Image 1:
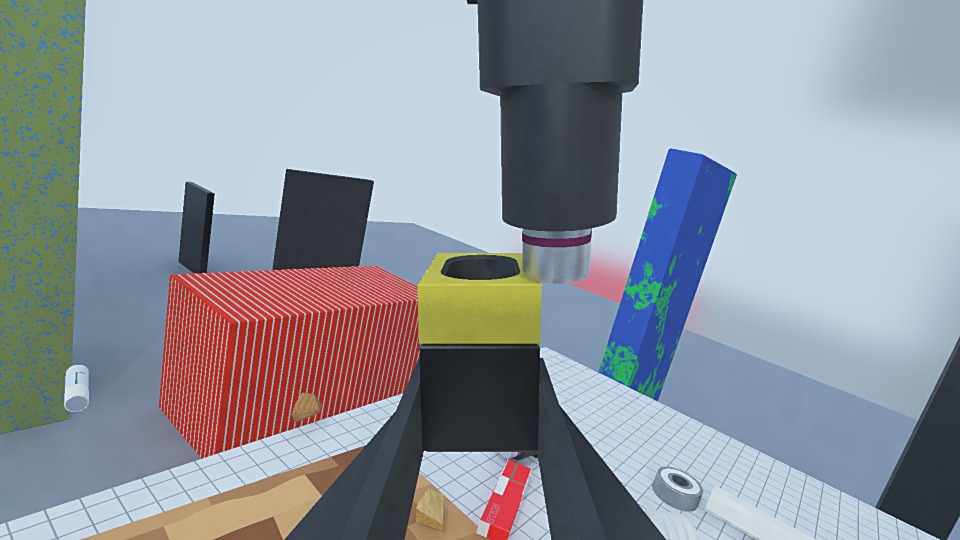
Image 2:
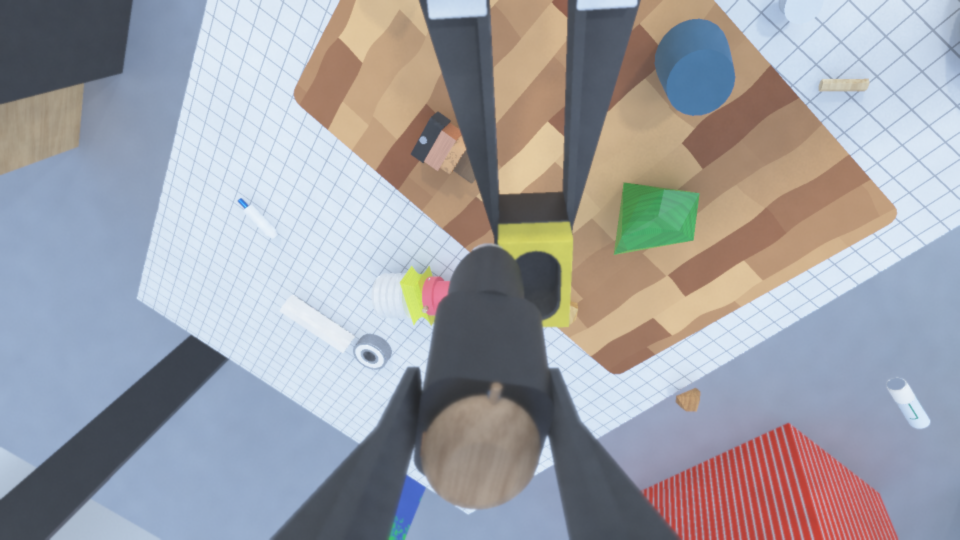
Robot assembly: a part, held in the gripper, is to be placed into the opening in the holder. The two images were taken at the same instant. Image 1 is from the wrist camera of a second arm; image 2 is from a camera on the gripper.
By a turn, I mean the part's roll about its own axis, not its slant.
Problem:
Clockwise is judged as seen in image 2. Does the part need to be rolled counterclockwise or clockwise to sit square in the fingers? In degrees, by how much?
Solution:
counterclockwise, 9°
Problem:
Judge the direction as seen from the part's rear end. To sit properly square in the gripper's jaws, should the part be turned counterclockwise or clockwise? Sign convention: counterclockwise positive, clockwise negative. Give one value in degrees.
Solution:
9
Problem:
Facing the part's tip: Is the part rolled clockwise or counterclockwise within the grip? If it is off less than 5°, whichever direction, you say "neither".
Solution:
counterclockwise
